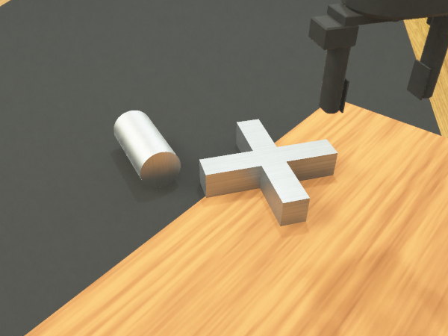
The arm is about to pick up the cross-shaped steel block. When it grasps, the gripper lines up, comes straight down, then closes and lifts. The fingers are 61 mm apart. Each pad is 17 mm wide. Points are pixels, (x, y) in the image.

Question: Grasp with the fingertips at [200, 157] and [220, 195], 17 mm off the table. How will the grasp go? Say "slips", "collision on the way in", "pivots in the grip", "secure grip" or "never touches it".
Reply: pivots in the grip
